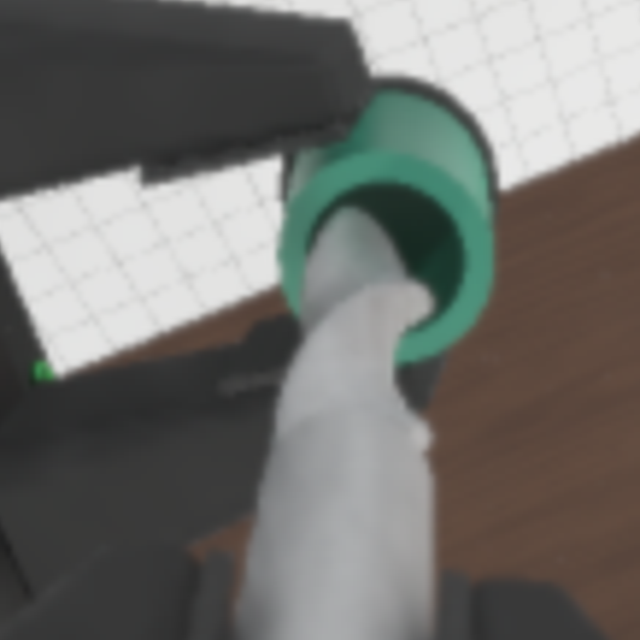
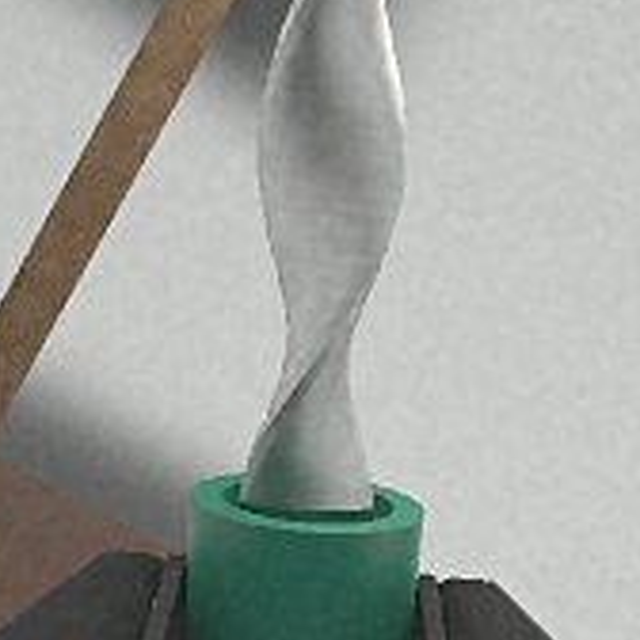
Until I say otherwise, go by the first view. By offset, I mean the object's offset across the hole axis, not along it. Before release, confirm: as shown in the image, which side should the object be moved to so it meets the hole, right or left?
Right
